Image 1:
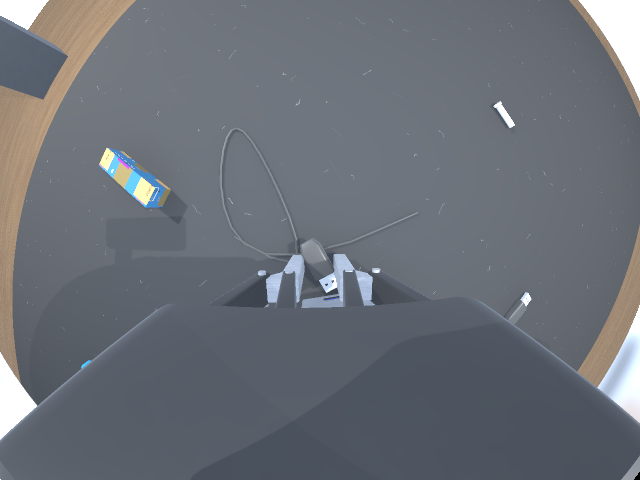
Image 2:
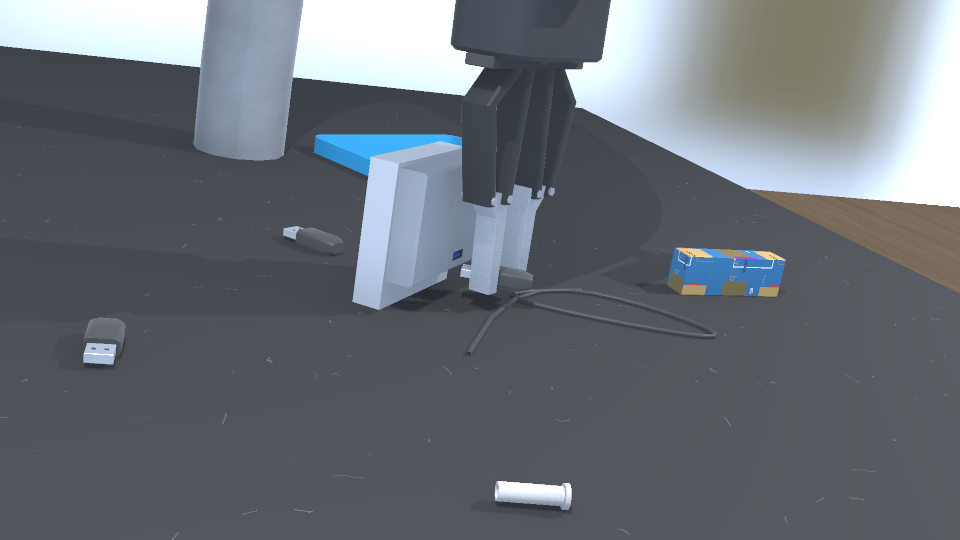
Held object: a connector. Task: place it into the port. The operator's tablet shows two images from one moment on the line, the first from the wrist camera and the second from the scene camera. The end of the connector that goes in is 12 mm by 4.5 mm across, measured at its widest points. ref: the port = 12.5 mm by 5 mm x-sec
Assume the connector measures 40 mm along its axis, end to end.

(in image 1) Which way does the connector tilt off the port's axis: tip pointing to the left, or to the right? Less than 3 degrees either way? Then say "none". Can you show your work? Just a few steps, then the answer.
Tip at [333, 288]
30 mm back along its center line: [313, 254]
If it were straight, that would be at [327, 249]
The difference has a component of 14.1 px to the left
At about 1.39 px/mm, that's 14.1 / 1.39 = 10.1 mm
Its tail end leans asin(10.1 / 30) = 20° that way, so its tip points to the right
=> Right
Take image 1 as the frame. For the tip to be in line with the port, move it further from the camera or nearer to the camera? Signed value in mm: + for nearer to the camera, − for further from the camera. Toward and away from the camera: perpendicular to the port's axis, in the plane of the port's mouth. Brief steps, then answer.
Image 1: tip at [333, 288], port at [332, 298]
Image 2: tip at [461, 270], port at [457, 254]
Let g be the gap along the axis, d the offset away from image 1's camera, and s the offset to the right in image 1
s ≈ 1.9 mm
In image 1 it looks 7.1 mm out along the axis: 0.93 g + 0.36 d = 7.1
In image 2 it looks 7.8 mm across the axis (down is positive): 0.96 d + 0.27 s = 7.8
Solving: g = 4.7 mm, d = 7.6 mm
=> +7.6
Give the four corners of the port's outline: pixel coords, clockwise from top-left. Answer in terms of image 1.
[323, 298], [340, 295], [341, 297], [323, 300]
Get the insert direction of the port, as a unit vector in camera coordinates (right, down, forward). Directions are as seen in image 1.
[0.16, 0.98, 0.10]
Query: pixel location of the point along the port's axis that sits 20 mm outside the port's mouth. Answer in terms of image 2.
[489, 263]
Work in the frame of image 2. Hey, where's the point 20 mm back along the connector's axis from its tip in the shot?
[496, 276]
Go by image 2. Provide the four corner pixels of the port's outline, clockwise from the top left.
[453, 252], [463, 248], [461, 256], [452, 261]
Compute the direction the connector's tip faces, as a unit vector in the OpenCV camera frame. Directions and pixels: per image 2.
[-0.98, -0.17, 0.04]
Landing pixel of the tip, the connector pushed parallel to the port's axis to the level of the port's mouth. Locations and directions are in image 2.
[454, 268]
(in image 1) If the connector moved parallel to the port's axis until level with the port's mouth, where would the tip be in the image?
[334, 294]
